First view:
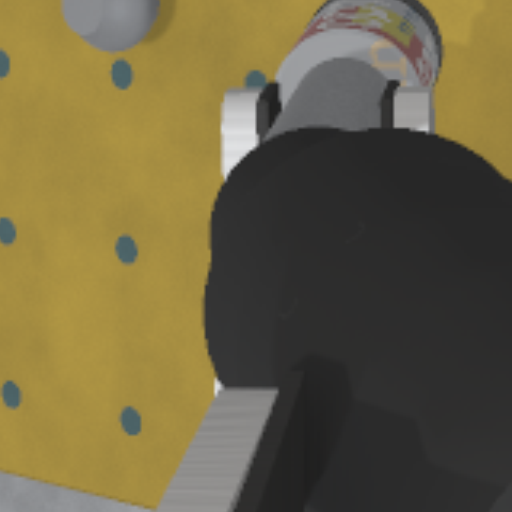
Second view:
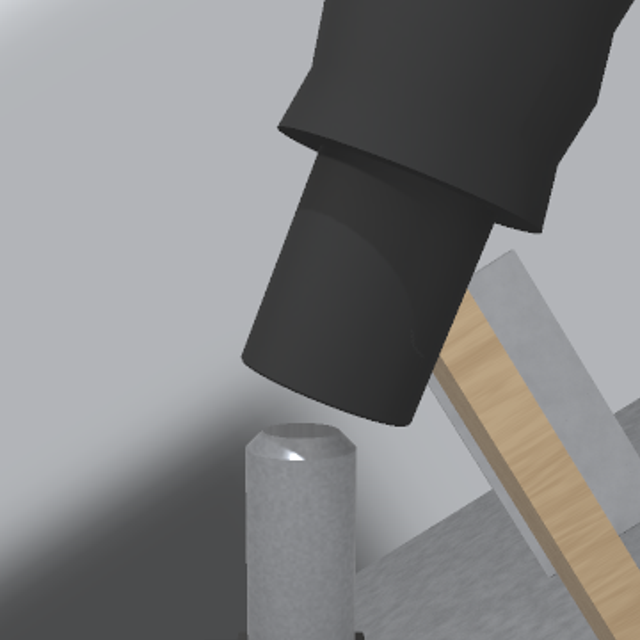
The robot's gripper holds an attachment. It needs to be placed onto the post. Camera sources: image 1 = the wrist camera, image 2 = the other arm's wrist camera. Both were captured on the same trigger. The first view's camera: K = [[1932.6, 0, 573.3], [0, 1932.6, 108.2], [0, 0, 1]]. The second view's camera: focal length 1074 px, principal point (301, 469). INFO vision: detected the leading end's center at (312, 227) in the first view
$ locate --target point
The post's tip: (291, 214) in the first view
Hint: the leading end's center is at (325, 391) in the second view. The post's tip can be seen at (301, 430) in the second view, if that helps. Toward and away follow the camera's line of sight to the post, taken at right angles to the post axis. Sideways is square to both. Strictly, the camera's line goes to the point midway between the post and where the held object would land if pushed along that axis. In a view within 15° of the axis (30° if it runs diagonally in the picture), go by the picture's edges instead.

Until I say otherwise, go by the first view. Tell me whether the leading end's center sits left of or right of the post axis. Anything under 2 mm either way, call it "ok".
right
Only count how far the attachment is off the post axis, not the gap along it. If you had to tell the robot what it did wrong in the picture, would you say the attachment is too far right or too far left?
I'd say it's too far right.
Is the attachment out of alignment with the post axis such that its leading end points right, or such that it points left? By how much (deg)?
left, 18°
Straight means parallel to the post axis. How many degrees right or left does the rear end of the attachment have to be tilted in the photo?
18° left.
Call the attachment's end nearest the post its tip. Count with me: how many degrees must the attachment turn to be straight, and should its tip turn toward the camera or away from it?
11 degrees, toward the camera.
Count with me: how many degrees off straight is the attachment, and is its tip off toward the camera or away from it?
11 degrees, away from the camera.
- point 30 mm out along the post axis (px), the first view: (240, 315)
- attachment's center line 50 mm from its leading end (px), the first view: (469, 396)
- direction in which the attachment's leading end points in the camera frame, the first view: [-0.36, -0.20, 0.91]
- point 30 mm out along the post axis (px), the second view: (301, 156)
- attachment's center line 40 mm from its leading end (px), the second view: (464, 40)
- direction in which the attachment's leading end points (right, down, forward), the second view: [-0.36, 0.91, 0.20]
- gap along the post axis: 4.4 mm
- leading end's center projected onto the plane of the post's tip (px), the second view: (325, 430)
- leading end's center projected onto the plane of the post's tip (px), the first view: (318, 214)
